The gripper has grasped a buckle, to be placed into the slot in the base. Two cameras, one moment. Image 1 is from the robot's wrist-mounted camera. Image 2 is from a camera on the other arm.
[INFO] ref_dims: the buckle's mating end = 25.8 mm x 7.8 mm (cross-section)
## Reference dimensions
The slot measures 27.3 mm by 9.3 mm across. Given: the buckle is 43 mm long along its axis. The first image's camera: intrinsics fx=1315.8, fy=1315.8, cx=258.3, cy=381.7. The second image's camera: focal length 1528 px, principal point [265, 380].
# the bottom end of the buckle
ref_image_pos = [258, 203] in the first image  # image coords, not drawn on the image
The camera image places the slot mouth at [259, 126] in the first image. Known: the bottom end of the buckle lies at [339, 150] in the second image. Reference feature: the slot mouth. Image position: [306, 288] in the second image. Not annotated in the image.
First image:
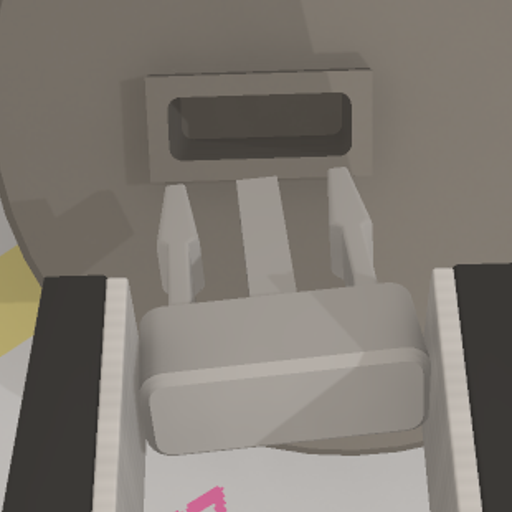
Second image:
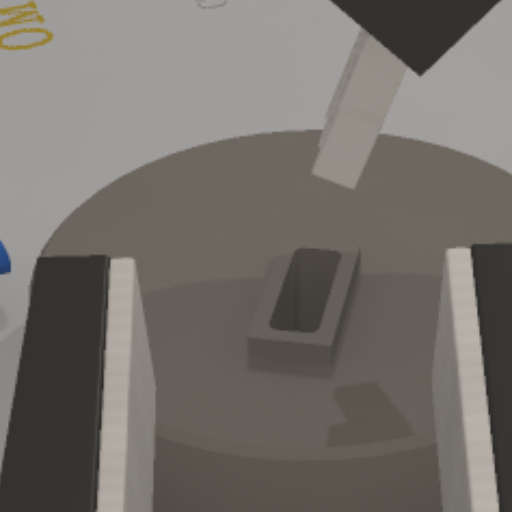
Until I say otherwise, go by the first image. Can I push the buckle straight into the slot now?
Not yet. Tilt the buckle's back end 5° to the left and 20° toward the top of the picture, pivoting on its tip. Turn it 3° clockwise, as seen from its back end. Move the buckle 6.5 mm toward the top of the picture. Then slide it straight in.
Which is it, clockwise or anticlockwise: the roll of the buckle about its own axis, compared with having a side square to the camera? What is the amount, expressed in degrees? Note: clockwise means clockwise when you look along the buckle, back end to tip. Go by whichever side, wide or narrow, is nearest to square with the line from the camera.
clockwise, 3°
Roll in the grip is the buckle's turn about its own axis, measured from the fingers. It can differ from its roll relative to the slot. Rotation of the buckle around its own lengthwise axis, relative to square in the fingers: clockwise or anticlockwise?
anticlockwise
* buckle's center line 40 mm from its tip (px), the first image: [285, 392]
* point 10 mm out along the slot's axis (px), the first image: [259, 134]
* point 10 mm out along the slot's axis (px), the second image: [305, 244]
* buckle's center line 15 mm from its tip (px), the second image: [370, 76]
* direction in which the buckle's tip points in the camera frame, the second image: [-0.32, 0.74, 0.59]
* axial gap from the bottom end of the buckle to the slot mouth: 30.5 mm
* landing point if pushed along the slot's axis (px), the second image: [340, 292]
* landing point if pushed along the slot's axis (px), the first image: [260, 170]
